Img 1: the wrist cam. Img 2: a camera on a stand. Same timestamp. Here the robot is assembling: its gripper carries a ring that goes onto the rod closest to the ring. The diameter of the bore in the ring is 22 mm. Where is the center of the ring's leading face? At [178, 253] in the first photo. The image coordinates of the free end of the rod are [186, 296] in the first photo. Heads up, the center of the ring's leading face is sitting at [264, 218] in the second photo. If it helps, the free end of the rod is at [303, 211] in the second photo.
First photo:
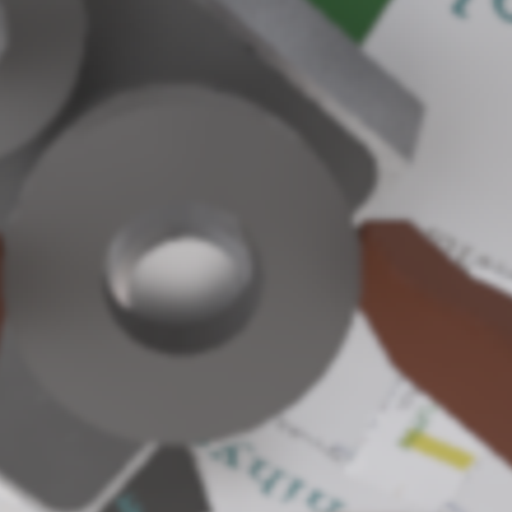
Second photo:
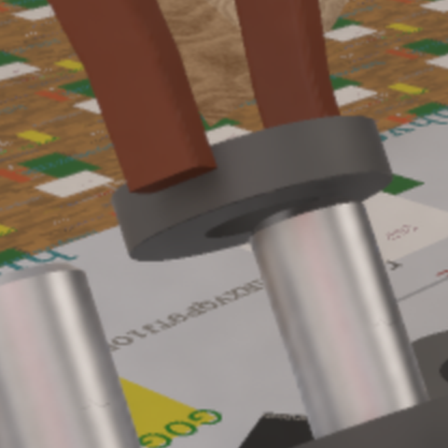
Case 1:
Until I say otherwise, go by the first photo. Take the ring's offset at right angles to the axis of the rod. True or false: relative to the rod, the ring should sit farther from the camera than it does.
True
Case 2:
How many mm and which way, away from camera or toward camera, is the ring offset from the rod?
7 mm toward the camera.
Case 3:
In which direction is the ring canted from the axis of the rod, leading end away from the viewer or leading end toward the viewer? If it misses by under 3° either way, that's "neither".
neither
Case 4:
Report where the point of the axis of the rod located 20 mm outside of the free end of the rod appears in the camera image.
[196, 352]
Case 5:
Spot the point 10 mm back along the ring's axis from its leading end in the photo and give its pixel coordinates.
[183, 277]
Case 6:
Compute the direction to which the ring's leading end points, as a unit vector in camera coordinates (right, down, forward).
[-0.06, -0.20, 0.98]
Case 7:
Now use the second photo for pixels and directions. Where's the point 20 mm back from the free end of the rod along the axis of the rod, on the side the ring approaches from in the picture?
[269, 109]
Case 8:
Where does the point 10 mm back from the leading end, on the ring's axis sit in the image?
[247, 166]
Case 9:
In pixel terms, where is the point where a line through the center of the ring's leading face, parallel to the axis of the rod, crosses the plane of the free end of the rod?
[266, 225]
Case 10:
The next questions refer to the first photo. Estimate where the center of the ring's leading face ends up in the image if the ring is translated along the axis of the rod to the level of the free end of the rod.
[178, 250]
